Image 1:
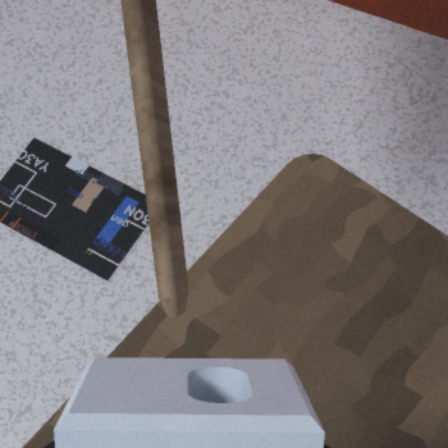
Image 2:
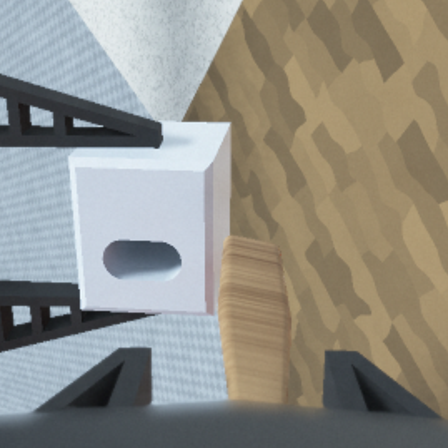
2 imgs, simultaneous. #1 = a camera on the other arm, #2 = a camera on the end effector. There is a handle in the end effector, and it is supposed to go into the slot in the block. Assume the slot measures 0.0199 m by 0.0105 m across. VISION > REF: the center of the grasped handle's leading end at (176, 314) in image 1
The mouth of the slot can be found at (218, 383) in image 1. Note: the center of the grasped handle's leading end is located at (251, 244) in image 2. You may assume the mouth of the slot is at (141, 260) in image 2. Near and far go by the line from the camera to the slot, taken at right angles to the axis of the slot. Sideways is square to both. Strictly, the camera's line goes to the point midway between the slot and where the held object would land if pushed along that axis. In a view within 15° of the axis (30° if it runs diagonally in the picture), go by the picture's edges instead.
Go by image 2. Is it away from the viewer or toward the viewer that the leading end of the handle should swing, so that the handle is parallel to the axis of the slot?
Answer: Toward
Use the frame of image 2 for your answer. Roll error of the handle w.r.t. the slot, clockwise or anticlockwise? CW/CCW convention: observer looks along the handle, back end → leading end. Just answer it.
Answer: Clockwise
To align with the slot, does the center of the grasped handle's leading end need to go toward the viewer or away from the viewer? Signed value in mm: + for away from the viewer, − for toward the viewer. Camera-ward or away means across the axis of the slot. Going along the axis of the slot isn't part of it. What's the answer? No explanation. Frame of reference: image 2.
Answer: 17
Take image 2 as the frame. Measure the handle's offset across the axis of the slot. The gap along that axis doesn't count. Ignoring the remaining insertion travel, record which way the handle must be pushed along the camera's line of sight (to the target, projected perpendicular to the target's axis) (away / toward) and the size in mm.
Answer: Away, 17 mm
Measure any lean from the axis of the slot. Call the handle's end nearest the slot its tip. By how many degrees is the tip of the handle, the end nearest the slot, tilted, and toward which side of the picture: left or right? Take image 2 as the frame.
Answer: 2° to the left
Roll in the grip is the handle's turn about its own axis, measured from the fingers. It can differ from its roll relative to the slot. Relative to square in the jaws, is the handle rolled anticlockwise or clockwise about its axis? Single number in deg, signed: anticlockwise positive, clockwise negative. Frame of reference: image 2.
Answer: -11
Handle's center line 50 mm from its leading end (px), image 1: (143, 33)
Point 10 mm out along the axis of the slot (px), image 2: (133, 276)
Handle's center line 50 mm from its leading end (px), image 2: (254, 305)
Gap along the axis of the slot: 6 mm
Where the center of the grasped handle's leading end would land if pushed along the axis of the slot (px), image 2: (253, 235)
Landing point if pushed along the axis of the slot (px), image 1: (176, 342)
